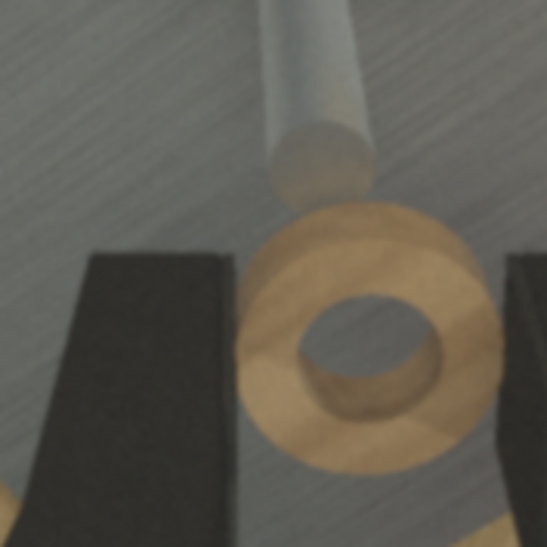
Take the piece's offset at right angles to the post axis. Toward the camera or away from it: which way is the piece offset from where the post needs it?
Away
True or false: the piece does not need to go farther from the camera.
True
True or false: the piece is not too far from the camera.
False
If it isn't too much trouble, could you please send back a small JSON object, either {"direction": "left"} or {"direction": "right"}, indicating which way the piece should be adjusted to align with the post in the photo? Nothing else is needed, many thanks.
{"direction": "left"}
